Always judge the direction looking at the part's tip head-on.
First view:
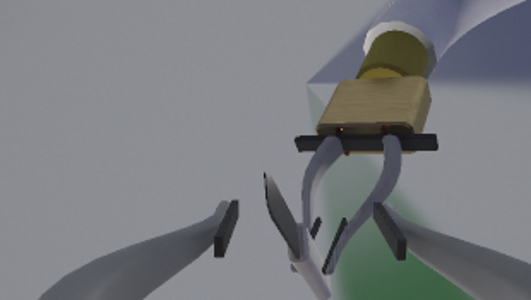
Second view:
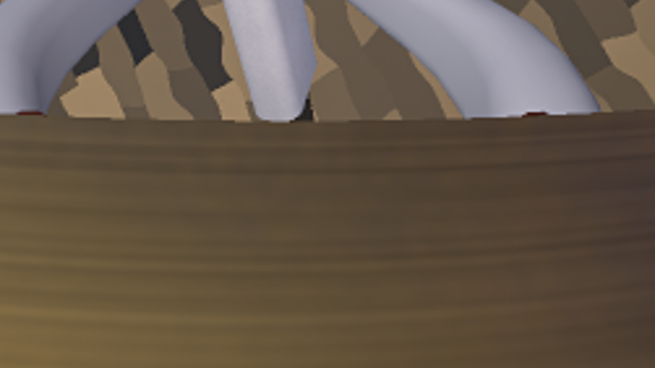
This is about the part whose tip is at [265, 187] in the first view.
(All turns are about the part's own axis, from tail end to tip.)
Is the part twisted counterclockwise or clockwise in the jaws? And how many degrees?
counterclockwise, 17 deg
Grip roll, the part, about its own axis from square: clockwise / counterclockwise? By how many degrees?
counterclockwise, 17 deg
